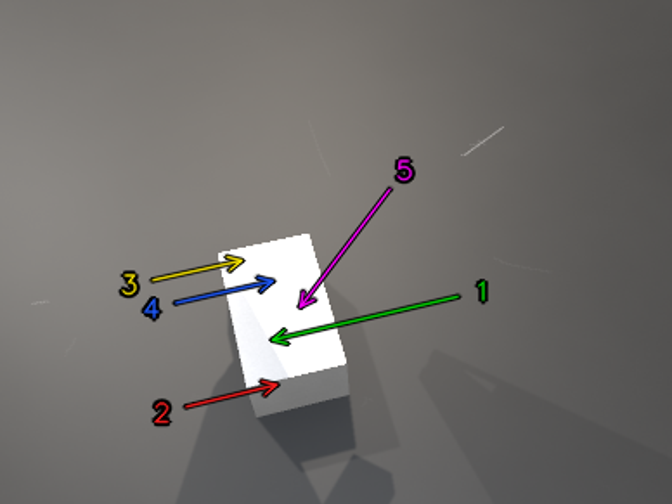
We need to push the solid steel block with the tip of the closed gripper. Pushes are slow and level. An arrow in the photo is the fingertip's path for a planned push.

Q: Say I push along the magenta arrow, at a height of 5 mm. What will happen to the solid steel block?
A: It slides, and turns counterclockwise by about 25° (seen from above).
